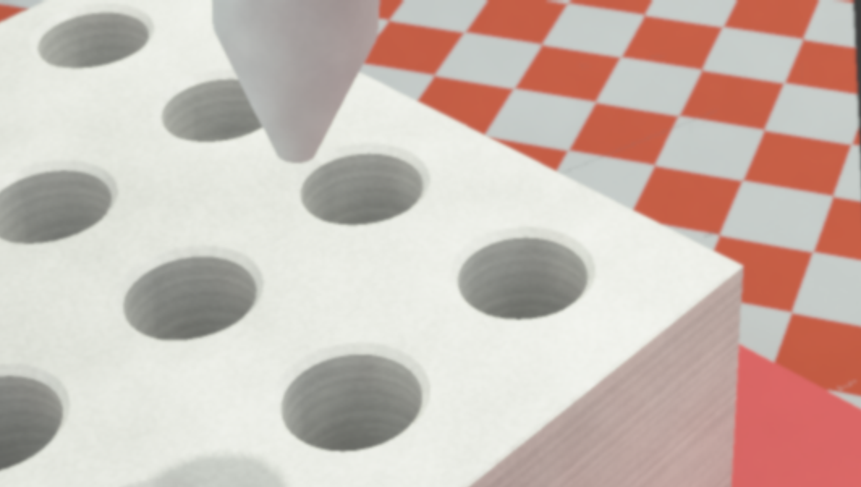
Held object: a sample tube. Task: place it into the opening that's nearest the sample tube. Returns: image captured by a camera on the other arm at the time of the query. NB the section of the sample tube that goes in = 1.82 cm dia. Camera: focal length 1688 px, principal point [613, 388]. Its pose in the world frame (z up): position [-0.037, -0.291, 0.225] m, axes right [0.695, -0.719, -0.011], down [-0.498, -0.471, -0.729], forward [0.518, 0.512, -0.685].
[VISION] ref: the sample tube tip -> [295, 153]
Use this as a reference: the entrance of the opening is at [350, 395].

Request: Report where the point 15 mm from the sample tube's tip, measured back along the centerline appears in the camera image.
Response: [296, 37]
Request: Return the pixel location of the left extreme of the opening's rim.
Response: [279, 406]
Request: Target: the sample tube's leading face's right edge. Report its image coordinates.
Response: [315, 152]
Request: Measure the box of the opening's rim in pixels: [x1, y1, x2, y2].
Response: [279, 348, 421, 445]
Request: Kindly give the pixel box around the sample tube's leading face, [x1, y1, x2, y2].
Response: [276, 143, 315, 163]
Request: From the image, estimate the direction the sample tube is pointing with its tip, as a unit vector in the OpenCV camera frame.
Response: [-0.12, 0.78, 0.62]
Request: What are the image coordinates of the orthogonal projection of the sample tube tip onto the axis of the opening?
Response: [310, 148]
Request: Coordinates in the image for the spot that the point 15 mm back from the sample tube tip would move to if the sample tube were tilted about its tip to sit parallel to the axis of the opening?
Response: [277, 42]
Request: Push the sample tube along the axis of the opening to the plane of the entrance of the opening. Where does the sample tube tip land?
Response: [337, 400]
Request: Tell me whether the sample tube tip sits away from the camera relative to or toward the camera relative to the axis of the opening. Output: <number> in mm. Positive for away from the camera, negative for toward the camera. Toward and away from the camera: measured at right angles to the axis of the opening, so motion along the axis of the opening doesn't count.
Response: -0.6
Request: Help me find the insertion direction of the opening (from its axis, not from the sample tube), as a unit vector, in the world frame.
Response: [0.00, 0.00, -1.00]
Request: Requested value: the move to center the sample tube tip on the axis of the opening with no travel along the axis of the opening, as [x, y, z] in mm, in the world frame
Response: [1.8, -0.5, 0.0]
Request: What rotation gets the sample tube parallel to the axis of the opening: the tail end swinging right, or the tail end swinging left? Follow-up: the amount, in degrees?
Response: Left, 8°
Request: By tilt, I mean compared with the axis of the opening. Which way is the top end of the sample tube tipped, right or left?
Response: It's tipped right.
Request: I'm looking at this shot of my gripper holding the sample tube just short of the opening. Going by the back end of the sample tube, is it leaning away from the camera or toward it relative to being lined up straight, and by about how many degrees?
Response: Away from the camera, 3°
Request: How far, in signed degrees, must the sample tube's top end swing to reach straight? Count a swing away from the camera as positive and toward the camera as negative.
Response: -3°
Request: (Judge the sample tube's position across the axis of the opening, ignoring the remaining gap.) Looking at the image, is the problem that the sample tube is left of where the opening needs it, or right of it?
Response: It's left of it.
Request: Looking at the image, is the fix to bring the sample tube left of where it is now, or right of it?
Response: The fix is to bring it right.
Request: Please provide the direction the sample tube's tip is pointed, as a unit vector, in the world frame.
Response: [-0.15, 0.03, -0.99]
